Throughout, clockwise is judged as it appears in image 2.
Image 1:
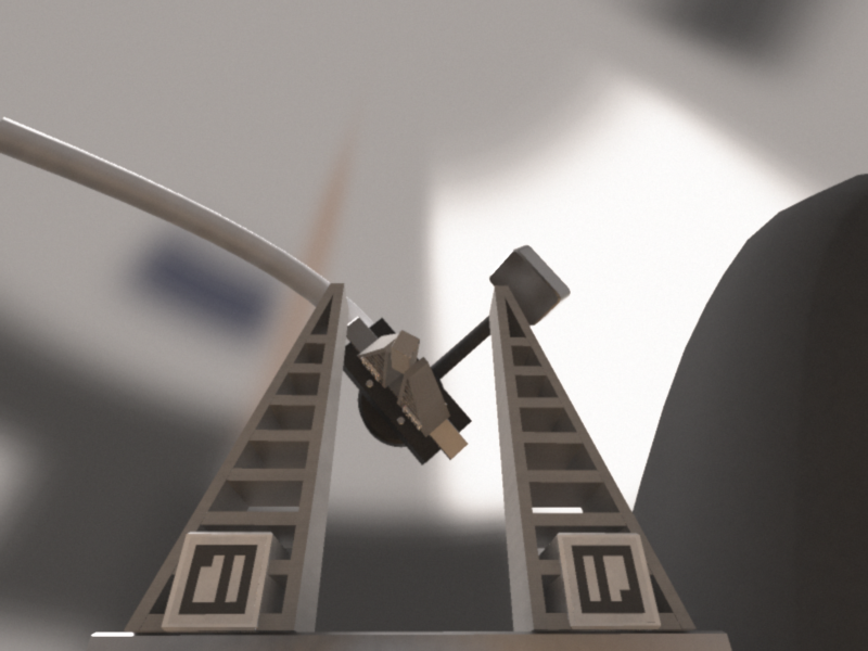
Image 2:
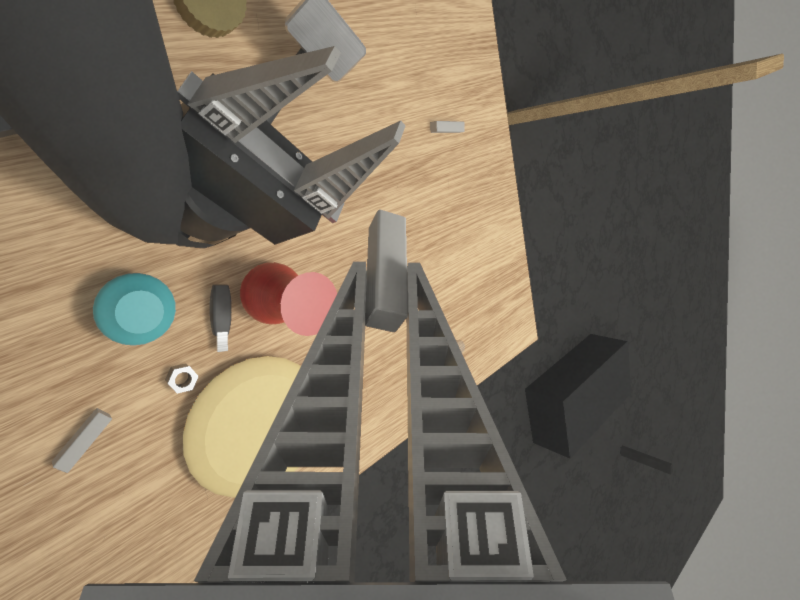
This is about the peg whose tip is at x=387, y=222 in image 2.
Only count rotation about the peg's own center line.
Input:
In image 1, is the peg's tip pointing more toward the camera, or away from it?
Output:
toward
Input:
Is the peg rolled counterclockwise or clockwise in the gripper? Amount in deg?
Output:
clockwise, 21°
